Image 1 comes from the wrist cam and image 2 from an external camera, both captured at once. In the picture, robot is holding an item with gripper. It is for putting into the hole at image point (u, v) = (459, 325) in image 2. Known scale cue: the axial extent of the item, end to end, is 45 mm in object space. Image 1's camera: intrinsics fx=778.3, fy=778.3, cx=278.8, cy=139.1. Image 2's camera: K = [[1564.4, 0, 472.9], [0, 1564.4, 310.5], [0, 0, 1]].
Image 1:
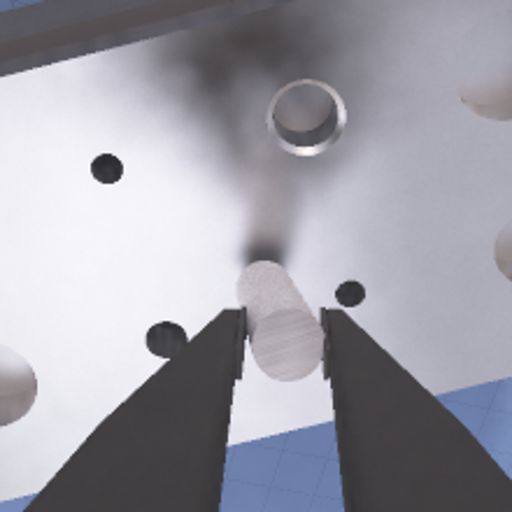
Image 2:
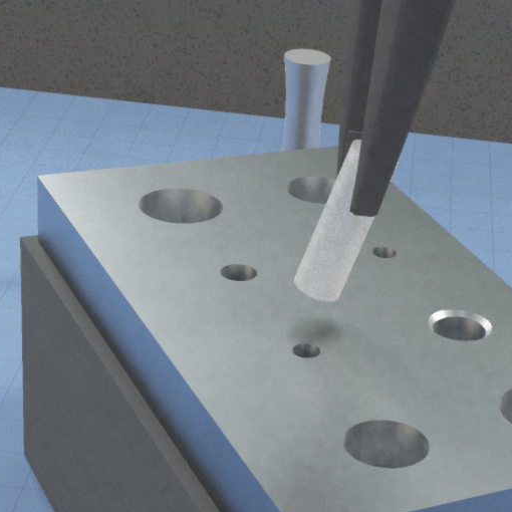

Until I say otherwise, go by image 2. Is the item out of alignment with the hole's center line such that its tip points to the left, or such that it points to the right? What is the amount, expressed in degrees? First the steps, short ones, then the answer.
Tip at (316, 287)
20 mm back along its center line: (342, 228)
If it were straight, that would be at (321, 223)
The difference has a component of 20.9 px to the right
At about 3.63 px/mm, that's 20.9 / 3.63 = 5.8 mm
Its back end leans asin(5.8 / 20) = 17° that way, so its tip points to the left
So: Left, 17°

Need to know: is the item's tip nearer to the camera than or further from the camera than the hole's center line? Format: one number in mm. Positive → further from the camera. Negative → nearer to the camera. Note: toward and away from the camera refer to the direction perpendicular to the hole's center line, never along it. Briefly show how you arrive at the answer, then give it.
Image 2: tip at (316, 287), hole at (459, 325)
Image 1: tip at (264, 289), hole at (306, 117)
Let g be the gap along the axis, d the offset away from image 2's camera, and s the offset to the right in image 2
s ≈ -41.6 mm
In image 2 it looks 5.2 mm out along the axis: 0.88 g + 0.47 d + 0.03 s = 5.2
In image 1 it looks -21.4 mm across the axis (right is positive): -0.84 d + 0.54 s = -21.4
Solving: g = 8.0 mm, d = -1.3 mm
So: -1.3

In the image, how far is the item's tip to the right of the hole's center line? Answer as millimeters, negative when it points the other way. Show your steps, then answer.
Tip at (316, 287), hole at (459, 325)
Gap along the axis ≈ 7.6 mm
Pushed straight in, it lands at (314, 311)
Its miss has a component of 145.9 px to the left
Scale that way ≈ 3.51 px/mm
Offset = 145.9 / 3.51 = 41.6 mm
So: -41.6

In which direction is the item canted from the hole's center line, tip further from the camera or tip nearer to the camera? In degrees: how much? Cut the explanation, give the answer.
Nearer, 1°
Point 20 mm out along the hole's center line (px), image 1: (314, 146)
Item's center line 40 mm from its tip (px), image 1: (285, 337)
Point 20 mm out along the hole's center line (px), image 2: (468, 262)
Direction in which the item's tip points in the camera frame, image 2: [-0.40, 0.81, 0.42]
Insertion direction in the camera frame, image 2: [-0.12, 0.88, 0.47]
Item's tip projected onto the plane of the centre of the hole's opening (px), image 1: (263, 273)

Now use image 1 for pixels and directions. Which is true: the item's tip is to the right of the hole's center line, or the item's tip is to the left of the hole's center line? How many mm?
Left, 16.1 mm

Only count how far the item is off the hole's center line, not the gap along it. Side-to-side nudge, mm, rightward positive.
16.1 mm
